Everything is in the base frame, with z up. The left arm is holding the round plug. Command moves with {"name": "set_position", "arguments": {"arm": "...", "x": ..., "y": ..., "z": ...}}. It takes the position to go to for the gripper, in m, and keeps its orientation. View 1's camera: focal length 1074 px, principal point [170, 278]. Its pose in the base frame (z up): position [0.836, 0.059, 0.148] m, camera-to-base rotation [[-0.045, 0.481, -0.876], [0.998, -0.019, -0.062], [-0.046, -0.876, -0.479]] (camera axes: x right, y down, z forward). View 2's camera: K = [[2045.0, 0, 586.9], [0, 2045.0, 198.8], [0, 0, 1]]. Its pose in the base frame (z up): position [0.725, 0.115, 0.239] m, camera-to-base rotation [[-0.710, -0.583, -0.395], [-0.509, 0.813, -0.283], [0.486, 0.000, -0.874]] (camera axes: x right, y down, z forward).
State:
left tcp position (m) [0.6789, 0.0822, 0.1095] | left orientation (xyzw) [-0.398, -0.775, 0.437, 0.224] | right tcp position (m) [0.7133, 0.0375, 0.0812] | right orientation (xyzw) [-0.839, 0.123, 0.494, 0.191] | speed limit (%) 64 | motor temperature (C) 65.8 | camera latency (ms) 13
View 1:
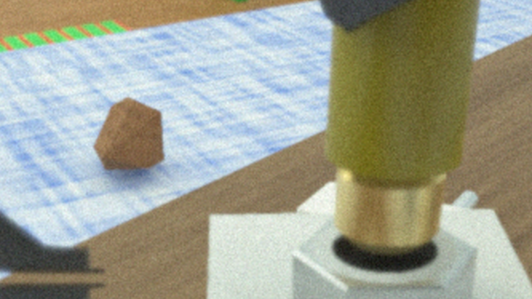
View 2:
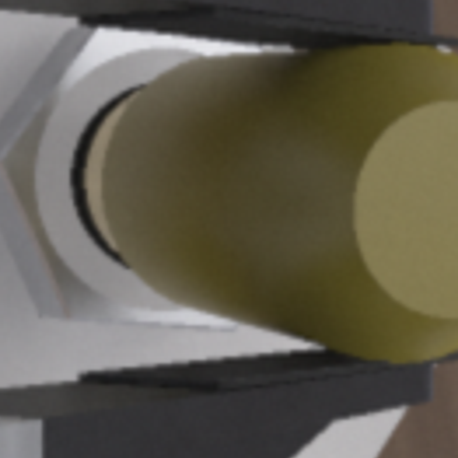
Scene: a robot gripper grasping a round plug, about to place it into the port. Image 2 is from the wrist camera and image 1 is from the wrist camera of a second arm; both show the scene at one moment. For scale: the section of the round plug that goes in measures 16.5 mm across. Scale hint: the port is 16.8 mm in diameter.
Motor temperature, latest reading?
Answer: 65.8 C
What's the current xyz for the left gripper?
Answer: [0.6789, 0.0822, 0.1095]
